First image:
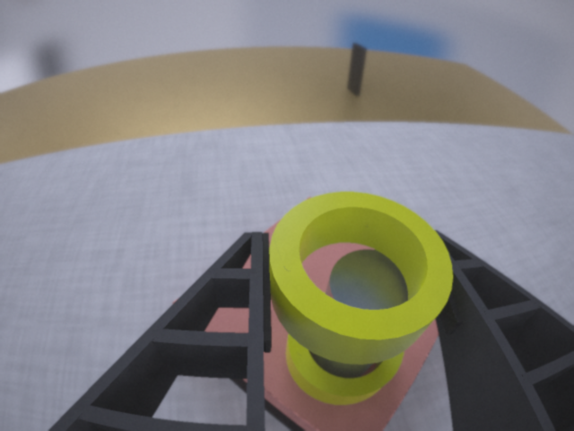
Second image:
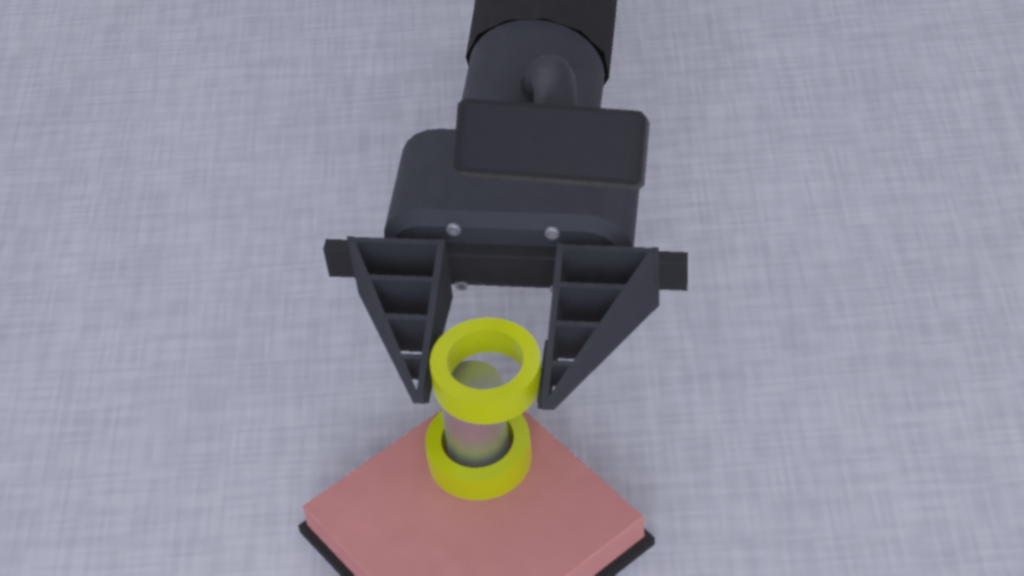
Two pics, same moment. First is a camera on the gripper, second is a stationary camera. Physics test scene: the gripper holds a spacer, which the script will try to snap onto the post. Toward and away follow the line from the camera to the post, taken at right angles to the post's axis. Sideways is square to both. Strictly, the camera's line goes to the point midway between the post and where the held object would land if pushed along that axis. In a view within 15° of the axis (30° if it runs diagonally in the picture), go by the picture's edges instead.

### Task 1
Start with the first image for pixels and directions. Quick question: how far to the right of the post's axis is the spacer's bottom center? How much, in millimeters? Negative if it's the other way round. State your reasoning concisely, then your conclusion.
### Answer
Bottom at [353, 286], post at [375, 284]
Gap along the axis ≈ 1.2 mm
Pushed straight on, it lands at [352, 289]
Its miss has a component of 19.8 px left
Scale that way ≈ 4.45 px/mm
Offset = 19.8 / 4.45 = 4.4 mm
Answer: -4.4

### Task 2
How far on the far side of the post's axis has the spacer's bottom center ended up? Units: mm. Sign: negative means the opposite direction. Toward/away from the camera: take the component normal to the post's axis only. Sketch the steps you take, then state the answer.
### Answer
The first image: bottom at [353, 286], post at [375, 284]
The second image: bottom at [487, 381], post at [470, 384]
Let g be the gap along the axis, d the offset away from the first image's camera, and s the offset to the right in the first image
s ≈ -4.4 mm
In the first image it looks -2.3 mm out along the axis: 0.62 g + 0.78 d + 0.04 s = -2.3
In the second image it looks 0.4 mm out along the axis: 0.63 g - 0.55 d + 0.55 s = 0.4
Solving: g = 1.2 mm, d = -3.7 mm
Answer: -3.7

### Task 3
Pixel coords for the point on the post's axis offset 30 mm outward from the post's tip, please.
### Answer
[421, 174]

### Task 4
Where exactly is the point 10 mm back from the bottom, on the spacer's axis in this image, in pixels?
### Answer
[363, 256]

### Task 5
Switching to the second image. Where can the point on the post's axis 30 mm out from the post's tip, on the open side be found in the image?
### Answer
[462, 325]

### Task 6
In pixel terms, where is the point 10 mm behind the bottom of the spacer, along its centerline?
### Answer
[485, 362]

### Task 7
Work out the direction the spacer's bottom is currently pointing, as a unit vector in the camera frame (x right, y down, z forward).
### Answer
[0.05, 0.67, 0.74]

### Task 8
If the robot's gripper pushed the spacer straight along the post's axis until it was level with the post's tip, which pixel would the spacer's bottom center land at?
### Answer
[487, 383]
